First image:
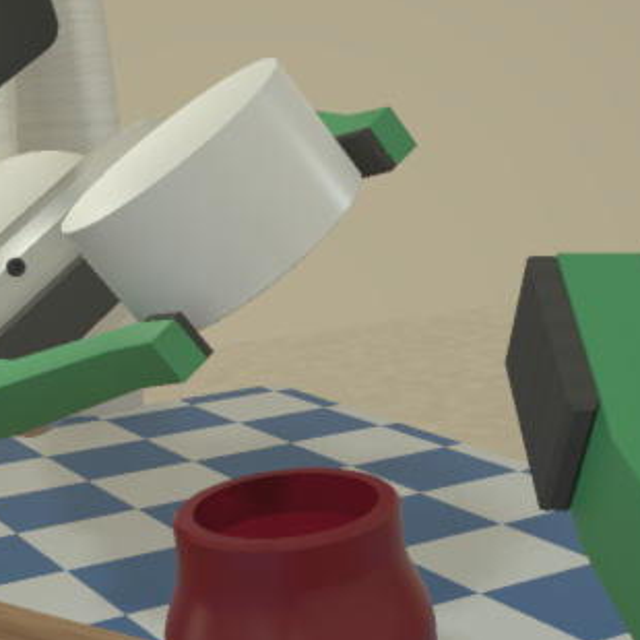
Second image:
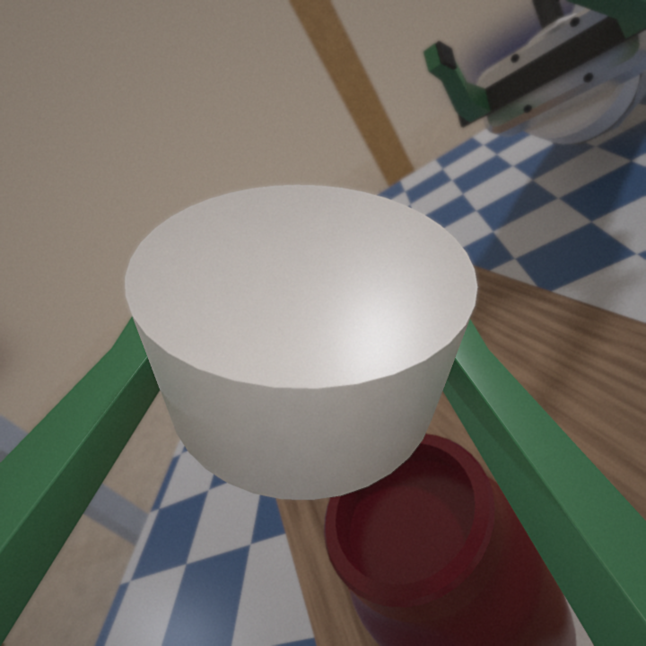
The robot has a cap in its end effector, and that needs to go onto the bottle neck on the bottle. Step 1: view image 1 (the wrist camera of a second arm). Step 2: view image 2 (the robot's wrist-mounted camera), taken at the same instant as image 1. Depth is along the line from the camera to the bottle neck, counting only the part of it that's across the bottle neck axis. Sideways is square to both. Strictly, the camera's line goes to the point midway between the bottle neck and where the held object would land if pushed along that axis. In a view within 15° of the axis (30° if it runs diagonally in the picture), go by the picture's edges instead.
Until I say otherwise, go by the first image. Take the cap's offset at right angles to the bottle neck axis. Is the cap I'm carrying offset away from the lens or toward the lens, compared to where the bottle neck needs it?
It's offset away from the lens.

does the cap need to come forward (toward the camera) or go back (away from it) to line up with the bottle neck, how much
forward, 1.0 mm

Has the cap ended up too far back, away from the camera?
Yes

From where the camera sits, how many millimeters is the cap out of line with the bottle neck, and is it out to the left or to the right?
1.0 mm, to the left

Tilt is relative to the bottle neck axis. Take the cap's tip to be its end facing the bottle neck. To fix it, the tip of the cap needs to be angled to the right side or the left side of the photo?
It needs to be angled to the left side.

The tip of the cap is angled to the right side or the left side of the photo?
It is angled to the right side.

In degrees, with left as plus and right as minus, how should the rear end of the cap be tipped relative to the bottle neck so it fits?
-31°

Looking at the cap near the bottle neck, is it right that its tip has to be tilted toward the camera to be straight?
Yes

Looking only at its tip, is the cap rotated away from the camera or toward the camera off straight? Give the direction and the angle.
Away from the camera, 8°
